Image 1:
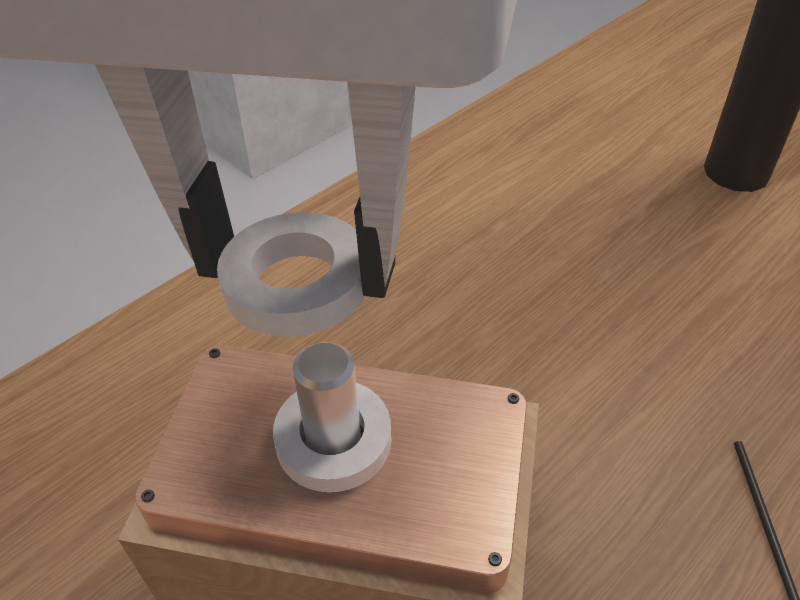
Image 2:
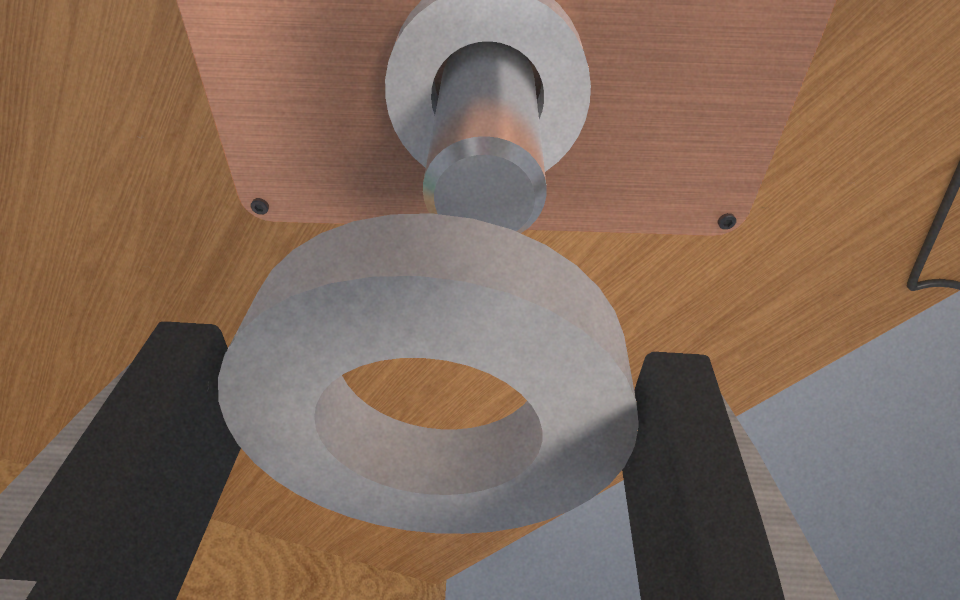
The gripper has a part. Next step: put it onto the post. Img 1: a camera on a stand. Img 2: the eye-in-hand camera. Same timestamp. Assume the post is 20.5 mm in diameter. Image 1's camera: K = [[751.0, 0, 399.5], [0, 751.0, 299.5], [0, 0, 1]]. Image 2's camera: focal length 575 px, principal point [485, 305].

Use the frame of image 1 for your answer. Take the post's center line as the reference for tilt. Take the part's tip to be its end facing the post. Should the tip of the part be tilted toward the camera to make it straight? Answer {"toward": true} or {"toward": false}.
{"toward": false}
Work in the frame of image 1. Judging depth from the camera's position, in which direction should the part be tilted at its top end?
Toward the camera's position
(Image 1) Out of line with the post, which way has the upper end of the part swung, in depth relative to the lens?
Away from the lens
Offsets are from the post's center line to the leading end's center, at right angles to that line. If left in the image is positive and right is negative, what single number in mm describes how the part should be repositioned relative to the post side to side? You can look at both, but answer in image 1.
-4 mm
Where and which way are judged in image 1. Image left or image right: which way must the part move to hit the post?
Image right
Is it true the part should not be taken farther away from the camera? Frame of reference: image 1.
Yes
